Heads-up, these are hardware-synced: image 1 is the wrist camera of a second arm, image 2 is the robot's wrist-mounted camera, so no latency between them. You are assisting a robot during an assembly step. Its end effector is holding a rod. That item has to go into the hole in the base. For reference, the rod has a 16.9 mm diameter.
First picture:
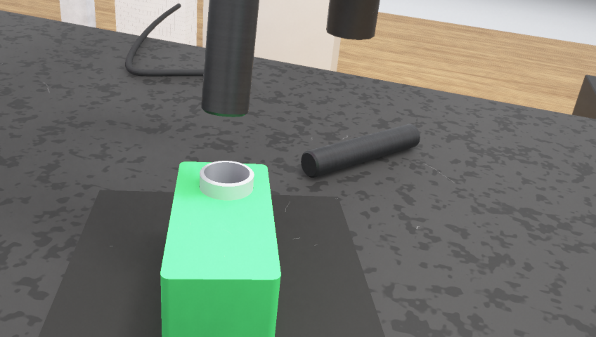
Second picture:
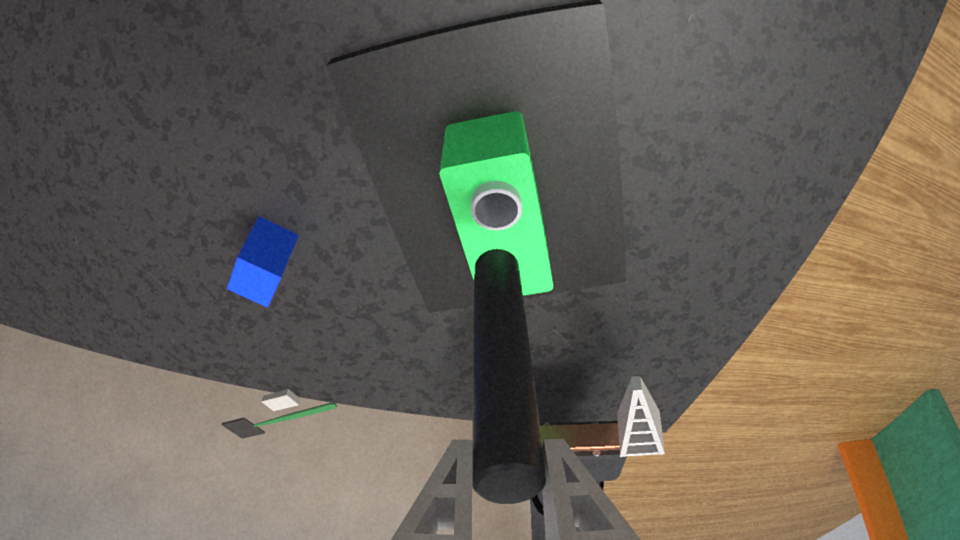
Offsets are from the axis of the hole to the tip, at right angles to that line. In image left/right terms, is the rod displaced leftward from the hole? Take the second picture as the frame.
Yes

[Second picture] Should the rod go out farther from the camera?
No

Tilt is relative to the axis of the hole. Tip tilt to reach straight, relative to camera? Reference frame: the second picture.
11° toward the camera.

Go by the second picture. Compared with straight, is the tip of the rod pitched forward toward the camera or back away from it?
The tip is pitched back away from the camera.

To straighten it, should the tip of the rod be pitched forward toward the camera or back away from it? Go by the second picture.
The tip should be pitched forward toward the camera.
